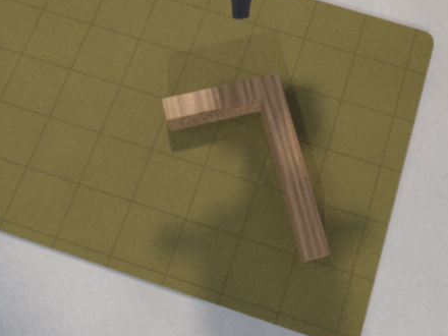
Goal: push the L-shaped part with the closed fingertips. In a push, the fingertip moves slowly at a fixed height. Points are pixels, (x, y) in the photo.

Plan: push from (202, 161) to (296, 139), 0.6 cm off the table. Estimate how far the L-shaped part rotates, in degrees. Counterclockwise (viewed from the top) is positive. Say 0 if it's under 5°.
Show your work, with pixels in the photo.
In the photo, it goes mostly right.
The center of mass is at (262, 144).
The push's line passes through the center of mass.
Pushing right, through the center of mass, slides it with almost no turn.
Answer: 0
